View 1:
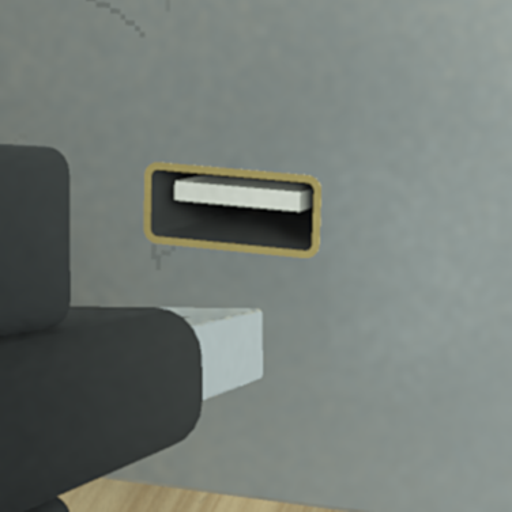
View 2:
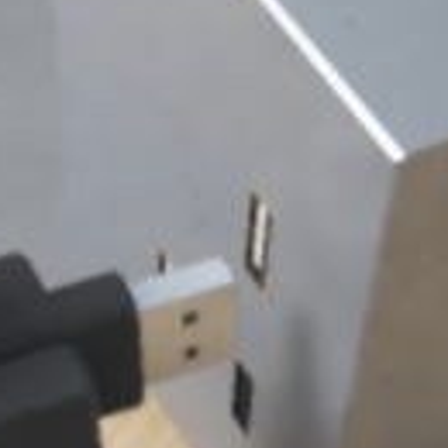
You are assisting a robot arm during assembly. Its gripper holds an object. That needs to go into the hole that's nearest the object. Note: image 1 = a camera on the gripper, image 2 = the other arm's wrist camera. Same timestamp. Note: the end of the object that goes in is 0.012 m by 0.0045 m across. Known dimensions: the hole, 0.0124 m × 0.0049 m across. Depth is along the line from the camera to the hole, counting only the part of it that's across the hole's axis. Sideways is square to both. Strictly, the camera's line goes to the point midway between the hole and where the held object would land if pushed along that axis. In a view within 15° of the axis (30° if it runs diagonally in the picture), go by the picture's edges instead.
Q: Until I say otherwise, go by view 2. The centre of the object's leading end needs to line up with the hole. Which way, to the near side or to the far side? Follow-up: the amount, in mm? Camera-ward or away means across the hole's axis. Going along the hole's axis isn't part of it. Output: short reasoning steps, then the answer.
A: View 2: leading end at (228, 308), hole at (257, 243)
View 1: leading end at (177, 341), hole at (231, 209)
Let g be the gap along the axis, d the offset away from view 2's camera, and s the offset downward in view 2
s ≈ 5.5 mm
In view 2 it looks 5.5 mm out along the axis: 0.92 g + 0.4 d - 0.01 s = 5.5
In view 1 it looks 7.3 mm across the axis (down is positive): -0.85 d + 0.53 s = 7.3
Solving: g = 8.3 mm, d = -5.2 mm
Answer: far side, 5.2 mm

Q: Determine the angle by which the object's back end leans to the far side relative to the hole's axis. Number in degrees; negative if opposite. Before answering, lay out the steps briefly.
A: Leading end at (228, 308)
10 mm back along its center line: (148, 334)
If it were straight, that would be at (152, 340)
The difference has a component of 2.4 px to the far side
At about 2.78 px/mm, that's 2.4 / 2.78 = 0.9 mm
Its back end leans asin(0.9 / 10) = 5° that way, so its leading end points to the near side
Answer: 5

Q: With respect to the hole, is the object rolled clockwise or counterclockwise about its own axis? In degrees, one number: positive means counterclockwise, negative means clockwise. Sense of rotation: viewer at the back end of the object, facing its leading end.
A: 5

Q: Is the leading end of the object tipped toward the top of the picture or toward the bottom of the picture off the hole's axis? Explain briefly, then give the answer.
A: Leading end at (228, 308)
10 mm back along its center line: (148, 334)
If it were straight, that would be at (152, 340)
The difference has a component of 7.1 px toward the top of the picture
At about 9.09 px/mm, that's 7.1 / 9.09 = 0.8 mm
Its back end leans asin(0.8 / 10) = 5° that way, so its leading end points toward the bottom of the picture
Answer: down
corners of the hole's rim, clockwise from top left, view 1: (151, 168), (314, 183), (312, 251), (150, 235)
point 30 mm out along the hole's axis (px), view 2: (30, 335)
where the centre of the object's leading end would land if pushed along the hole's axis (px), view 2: (290, 282)
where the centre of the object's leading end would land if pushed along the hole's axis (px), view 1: (237, 312)
